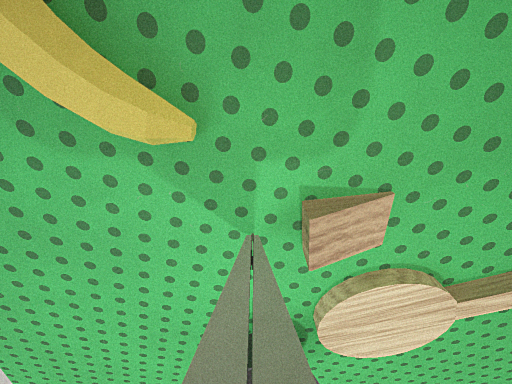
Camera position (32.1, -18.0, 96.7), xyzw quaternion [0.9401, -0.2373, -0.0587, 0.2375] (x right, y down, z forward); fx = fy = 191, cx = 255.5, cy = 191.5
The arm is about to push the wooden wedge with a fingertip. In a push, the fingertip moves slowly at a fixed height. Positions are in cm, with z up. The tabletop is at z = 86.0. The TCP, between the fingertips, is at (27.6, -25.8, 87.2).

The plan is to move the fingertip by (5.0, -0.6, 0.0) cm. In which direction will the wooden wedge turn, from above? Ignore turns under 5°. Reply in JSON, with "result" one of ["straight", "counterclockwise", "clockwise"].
{"result": "clockwise"}

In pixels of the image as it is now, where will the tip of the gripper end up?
(327, 220)

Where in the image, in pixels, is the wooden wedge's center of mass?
(336, 230)

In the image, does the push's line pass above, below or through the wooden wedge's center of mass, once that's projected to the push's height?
Above it

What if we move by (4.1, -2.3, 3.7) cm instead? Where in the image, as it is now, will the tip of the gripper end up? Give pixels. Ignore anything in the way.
(345, 297)

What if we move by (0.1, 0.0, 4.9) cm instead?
(252, 322)
